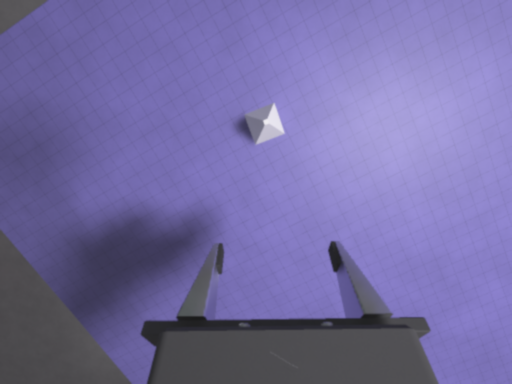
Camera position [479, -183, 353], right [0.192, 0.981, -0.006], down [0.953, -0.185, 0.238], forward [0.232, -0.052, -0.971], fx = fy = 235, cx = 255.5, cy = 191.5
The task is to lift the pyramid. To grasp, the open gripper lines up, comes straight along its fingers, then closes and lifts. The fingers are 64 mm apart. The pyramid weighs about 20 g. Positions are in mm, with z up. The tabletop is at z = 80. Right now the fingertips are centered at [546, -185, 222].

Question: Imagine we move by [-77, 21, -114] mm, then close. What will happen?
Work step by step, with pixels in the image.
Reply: Open fingertips: [242, 121] and [307, 119]
Their height above the table: 29 mm
Way in: clear.
The fingers overlap it by 19 mm from their tips.
Width at the pads: 18 mm
Once gripped, the pads press on it about 20° from head-on.
Weight: about 20 g
Center of mass: [265, 123]
The pads can hold that.
Answer: It's held firmly, and lifts cleanly.

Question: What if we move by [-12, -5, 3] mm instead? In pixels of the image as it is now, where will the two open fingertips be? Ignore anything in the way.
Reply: [209, 233] and [318, 231]

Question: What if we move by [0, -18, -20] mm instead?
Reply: [202, 238] and [295, 236]

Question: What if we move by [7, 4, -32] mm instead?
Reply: [237, 234] and [323, 233]

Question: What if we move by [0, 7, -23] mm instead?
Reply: [238, 230] and [329, 228]
